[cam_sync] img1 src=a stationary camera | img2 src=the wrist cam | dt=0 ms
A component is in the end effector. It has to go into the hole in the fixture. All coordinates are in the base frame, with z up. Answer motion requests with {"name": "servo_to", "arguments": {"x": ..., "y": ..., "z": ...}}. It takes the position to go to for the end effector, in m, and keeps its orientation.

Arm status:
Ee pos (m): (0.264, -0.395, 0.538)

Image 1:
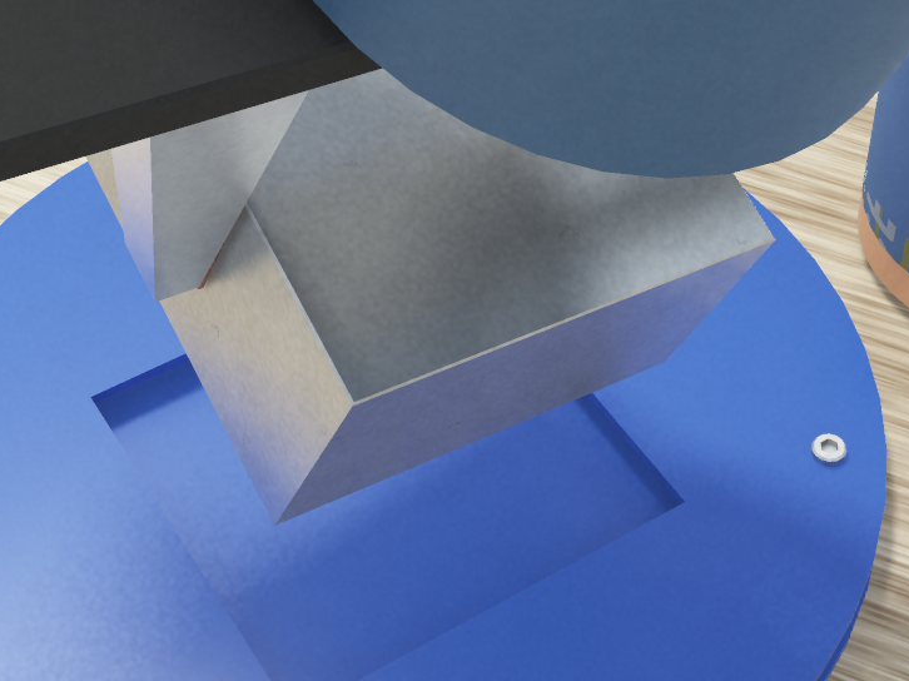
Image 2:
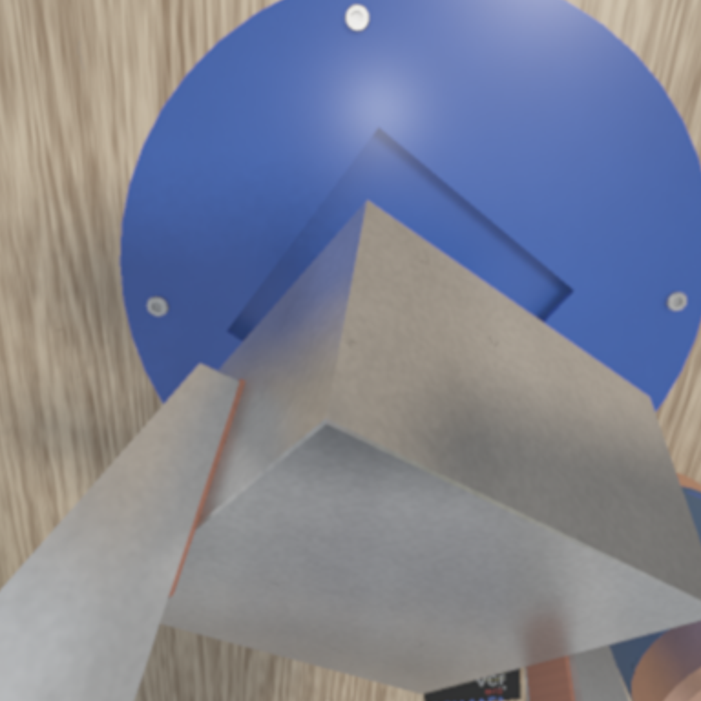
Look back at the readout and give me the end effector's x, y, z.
(0.264, -0.395, 0.538)
